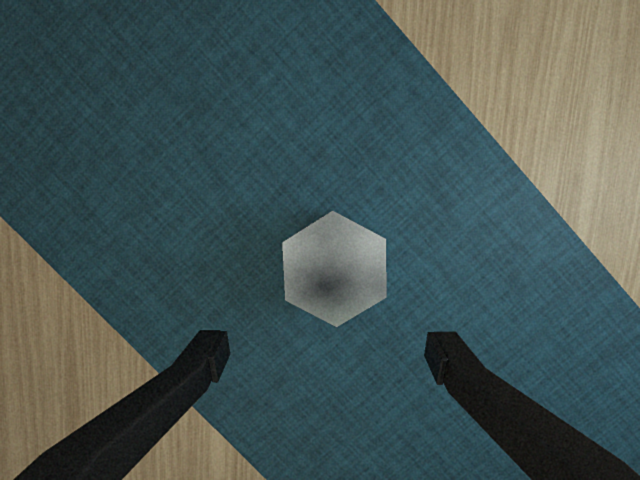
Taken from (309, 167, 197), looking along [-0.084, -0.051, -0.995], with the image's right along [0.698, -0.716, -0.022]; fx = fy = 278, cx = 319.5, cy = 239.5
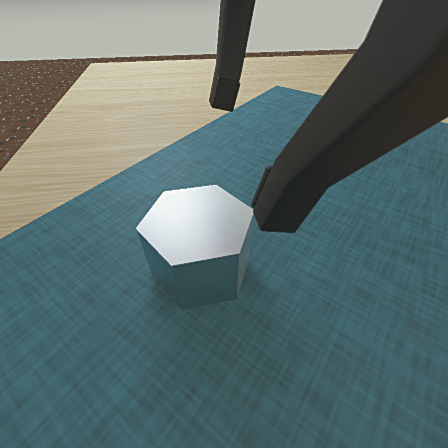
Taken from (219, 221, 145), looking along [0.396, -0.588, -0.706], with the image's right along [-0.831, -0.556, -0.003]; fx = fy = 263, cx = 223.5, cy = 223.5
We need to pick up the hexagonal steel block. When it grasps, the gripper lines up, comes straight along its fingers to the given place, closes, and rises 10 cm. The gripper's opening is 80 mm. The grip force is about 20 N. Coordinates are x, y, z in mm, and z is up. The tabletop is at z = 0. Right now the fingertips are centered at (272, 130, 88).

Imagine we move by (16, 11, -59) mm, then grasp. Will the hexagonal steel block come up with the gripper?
Yes.

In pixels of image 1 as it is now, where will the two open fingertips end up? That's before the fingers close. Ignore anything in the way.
(266, 268) and (397, 269)

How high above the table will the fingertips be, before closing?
29 mm

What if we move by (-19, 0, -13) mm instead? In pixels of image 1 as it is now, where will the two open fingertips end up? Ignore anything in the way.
(211, 357) and (384, 358)

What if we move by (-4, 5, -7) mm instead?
(219, 332) and (404, 333)

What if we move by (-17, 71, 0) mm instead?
(72, 252) and (269, 252)

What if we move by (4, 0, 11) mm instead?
(226, 348) and (444, 350)

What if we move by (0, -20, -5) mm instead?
(266, 367) and (453, 369)

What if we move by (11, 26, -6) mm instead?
(206, 276) and (396, 277)

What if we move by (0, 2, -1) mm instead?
(225, 336) and (419, 337)
